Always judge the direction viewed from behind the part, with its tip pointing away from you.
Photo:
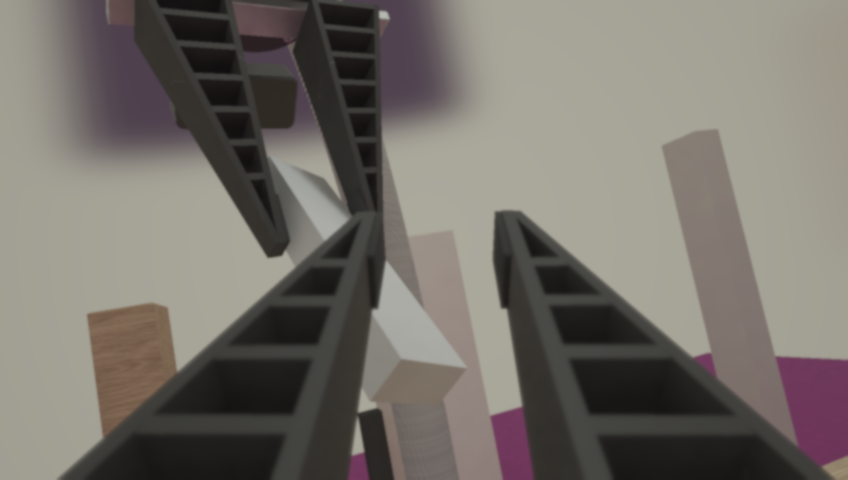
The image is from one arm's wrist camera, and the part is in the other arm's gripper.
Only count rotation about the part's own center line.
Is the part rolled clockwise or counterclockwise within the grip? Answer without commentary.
Counterclockwise
